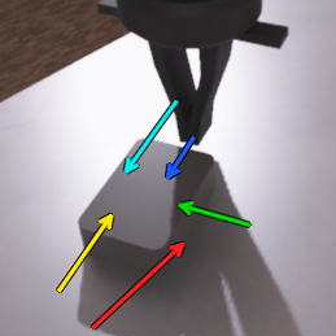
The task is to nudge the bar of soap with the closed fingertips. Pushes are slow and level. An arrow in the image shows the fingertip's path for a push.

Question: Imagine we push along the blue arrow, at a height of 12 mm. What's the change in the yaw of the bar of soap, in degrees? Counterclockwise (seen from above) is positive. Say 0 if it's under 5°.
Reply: 0

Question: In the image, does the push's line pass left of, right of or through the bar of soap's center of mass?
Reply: Through it

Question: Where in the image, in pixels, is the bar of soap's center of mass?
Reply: (151, 203)

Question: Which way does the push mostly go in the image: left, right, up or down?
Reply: down
